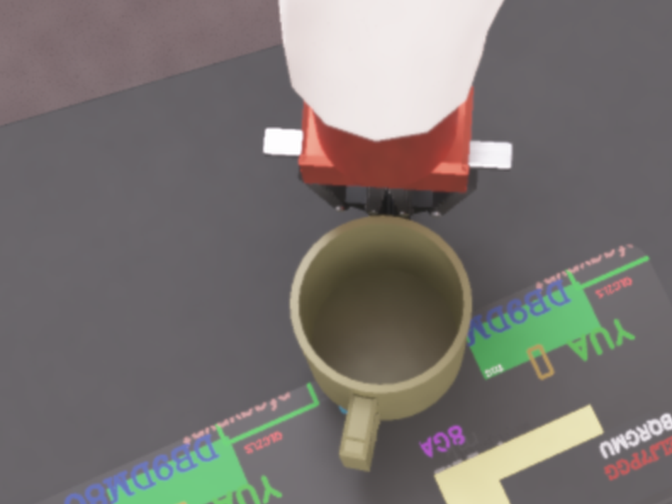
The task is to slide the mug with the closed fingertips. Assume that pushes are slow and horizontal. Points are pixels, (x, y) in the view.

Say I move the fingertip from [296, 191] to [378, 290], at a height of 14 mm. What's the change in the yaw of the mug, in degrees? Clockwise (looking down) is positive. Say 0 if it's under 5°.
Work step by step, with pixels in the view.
In the view, it goes mostly down.
The center of mass is at [381, 338]. Projected to the push's height, it's at [382, 347].
The push's line passes right of the center of mass.
Pushing down, right of the center of mass, turns it clockwise.
Answer: 28
